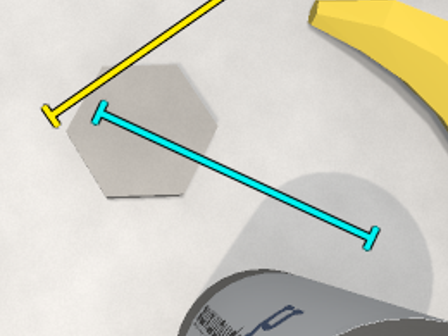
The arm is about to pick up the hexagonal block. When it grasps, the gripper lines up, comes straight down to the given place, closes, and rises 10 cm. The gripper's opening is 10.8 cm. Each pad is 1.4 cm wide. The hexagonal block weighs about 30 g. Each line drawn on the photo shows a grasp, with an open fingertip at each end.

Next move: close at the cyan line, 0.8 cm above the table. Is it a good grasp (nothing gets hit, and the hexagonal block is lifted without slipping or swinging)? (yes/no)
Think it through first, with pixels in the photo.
Open fingertips: (99, 112) and (371, 238)
Way in: a finger hits the hexagonal block at (76, 120).
Answer: no
